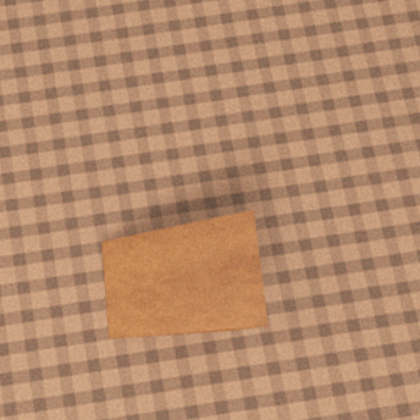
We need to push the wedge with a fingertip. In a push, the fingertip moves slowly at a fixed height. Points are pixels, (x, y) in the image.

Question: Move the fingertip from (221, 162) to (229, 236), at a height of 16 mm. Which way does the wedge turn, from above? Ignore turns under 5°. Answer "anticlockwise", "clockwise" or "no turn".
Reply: clockwise
